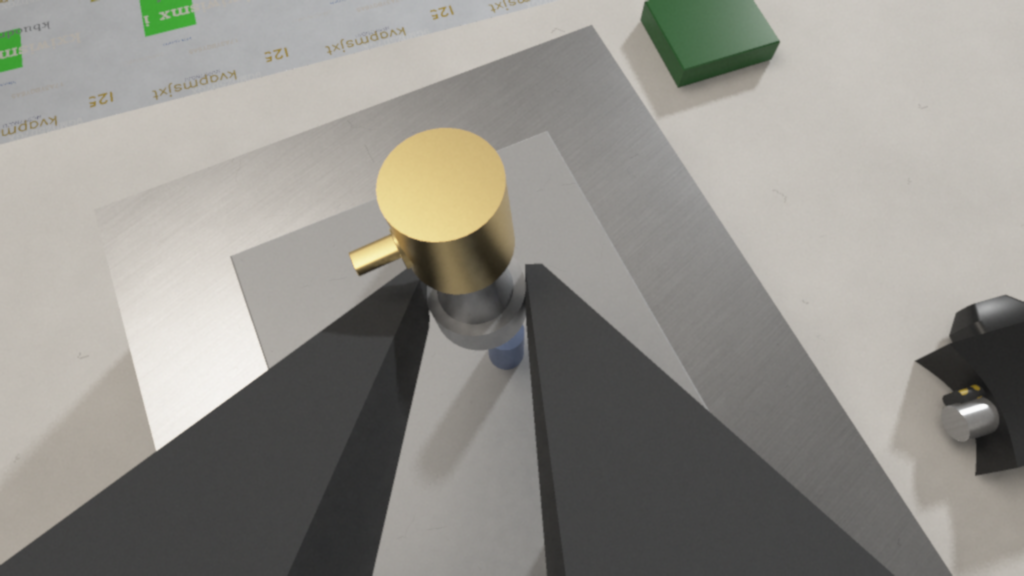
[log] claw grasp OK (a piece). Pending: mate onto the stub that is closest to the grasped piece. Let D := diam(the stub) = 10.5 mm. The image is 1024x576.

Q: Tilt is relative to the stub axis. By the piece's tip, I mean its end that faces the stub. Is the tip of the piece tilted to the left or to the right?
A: The tip is tilted to the right.
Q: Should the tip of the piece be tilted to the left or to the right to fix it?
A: The tip should be tilted to the left.
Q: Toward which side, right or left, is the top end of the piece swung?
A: left
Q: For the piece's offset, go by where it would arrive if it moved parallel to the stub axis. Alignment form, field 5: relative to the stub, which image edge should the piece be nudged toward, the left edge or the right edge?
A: Right edge
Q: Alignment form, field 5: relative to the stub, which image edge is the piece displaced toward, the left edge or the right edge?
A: Left edge
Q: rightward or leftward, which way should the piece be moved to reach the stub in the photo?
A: rightward
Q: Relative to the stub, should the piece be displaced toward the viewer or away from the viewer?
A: Away from the viewer
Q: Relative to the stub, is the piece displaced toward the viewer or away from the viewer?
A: Toward the viewer
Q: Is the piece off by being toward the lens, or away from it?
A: Toward the lens, 2.0 mm.
